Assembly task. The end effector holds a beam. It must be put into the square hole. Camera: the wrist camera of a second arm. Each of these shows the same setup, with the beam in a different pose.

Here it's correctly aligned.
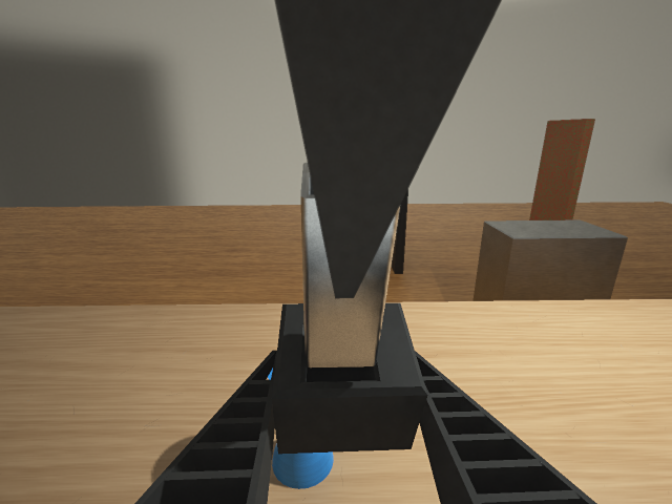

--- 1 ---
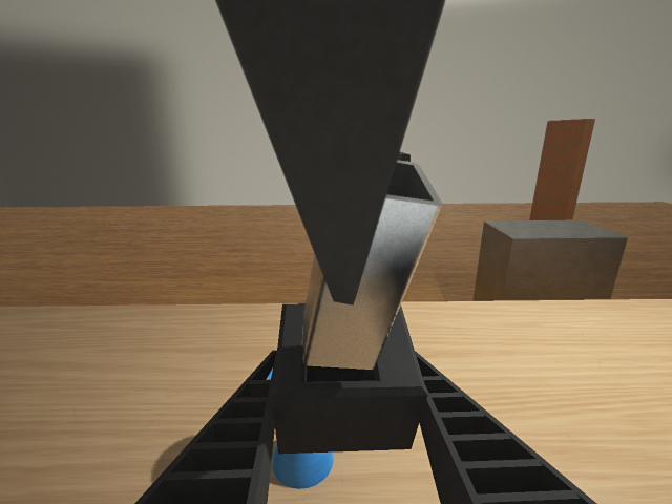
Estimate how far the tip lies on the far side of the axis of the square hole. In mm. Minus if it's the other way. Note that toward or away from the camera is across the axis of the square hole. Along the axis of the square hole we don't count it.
-2.5

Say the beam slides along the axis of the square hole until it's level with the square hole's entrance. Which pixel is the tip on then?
x=336, y=356

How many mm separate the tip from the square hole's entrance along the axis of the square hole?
8.4 mm

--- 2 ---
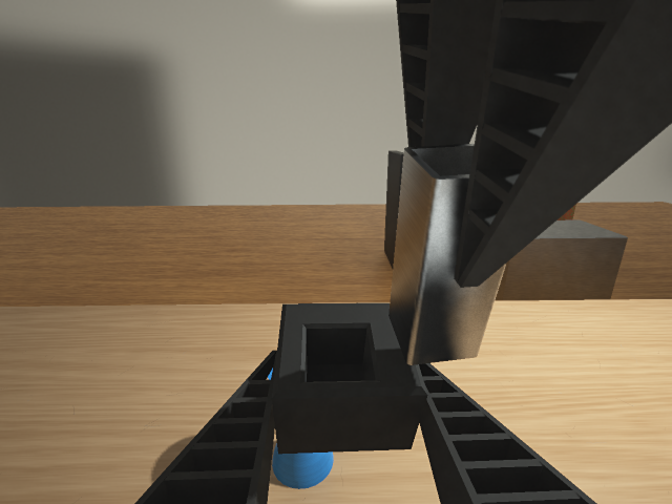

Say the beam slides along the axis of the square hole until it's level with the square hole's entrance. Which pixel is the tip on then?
x=423, y=357

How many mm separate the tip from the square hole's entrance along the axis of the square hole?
10.7 mm

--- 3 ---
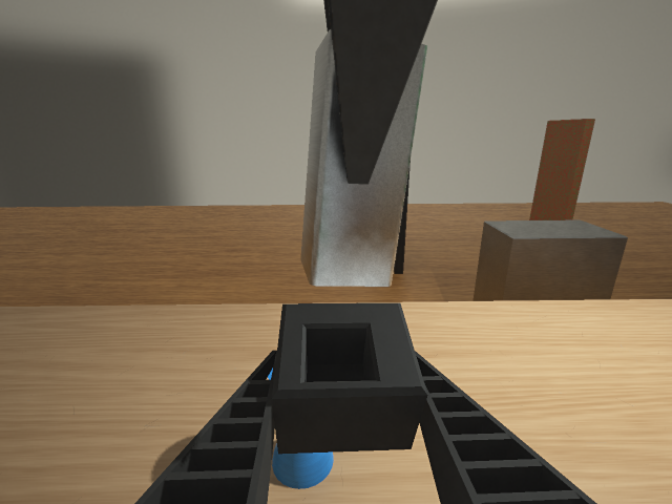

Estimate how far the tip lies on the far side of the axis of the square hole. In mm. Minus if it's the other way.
-0.1

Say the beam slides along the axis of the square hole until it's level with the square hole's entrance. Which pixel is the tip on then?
x=338, y=350

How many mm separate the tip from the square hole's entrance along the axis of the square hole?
30.8 mm

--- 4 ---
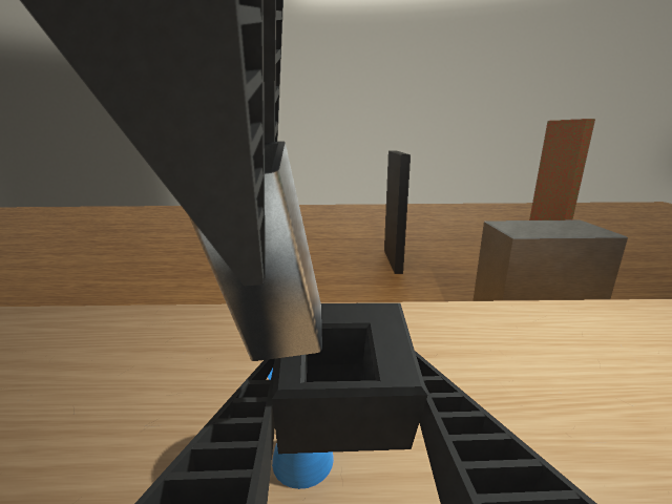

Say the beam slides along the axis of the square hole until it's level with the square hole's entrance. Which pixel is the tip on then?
x=289, y=349

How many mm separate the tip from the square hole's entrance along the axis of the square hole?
8.9 mm

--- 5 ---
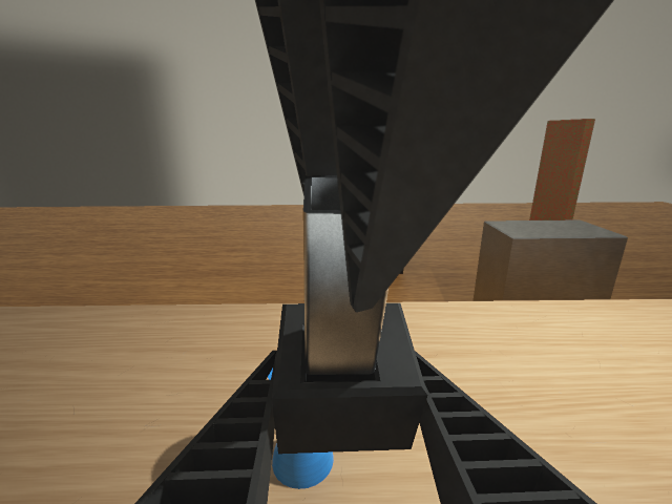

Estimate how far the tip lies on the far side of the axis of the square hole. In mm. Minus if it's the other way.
0.0

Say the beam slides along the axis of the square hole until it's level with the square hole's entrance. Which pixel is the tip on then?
x=338, y=350

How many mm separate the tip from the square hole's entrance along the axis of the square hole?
1.7 mm

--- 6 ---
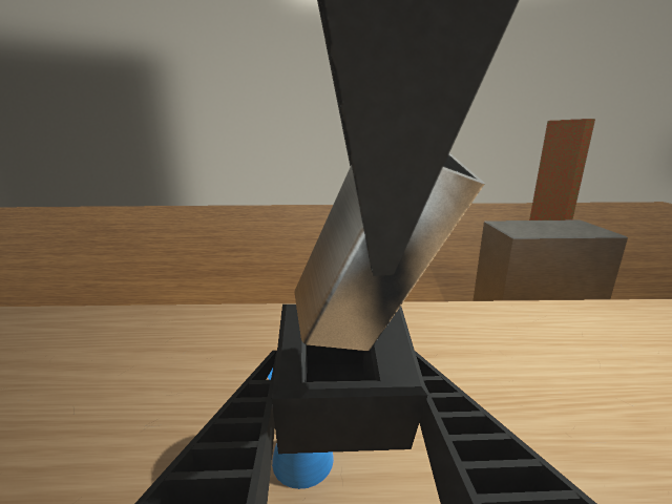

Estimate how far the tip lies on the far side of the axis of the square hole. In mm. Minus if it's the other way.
-2.0

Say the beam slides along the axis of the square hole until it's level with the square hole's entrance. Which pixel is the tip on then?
x=330, y=355

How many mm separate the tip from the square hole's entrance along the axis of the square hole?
15.5 mm

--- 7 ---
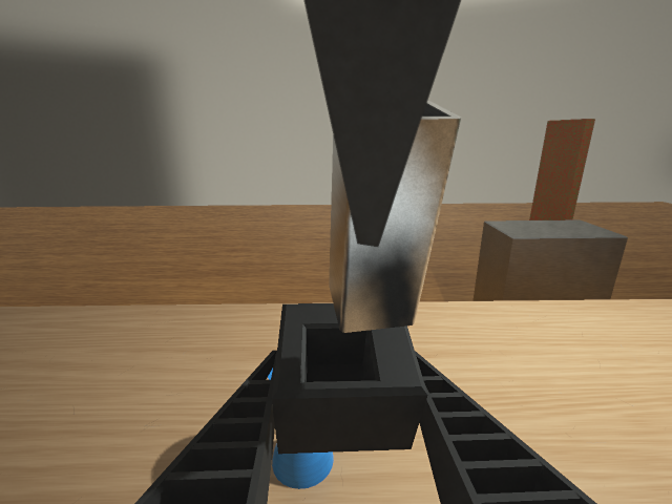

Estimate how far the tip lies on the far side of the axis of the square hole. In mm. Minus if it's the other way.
1.0

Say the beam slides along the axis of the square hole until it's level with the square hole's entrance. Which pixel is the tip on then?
x=363, y=350

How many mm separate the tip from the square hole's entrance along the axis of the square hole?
20.0 mm
